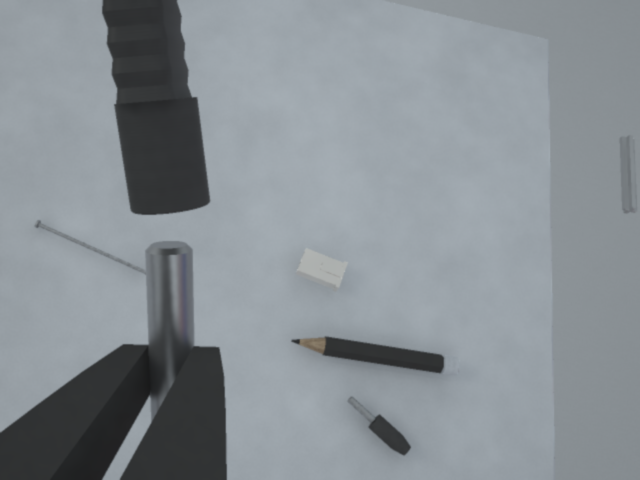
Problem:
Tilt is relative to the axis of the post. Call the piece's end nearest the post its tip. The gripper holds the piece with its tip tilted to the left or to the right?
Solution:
The tip is tilted to the right.
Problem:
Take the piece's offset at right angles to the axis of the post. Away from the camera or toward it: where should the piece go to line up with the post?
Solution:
Away from it
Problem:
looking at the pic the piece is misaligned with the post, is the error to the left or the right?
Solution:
to the right
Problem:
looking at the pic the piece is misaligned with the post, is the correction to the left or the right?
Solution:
to the left
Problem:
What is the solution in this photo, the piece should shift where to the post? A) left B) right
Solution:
A
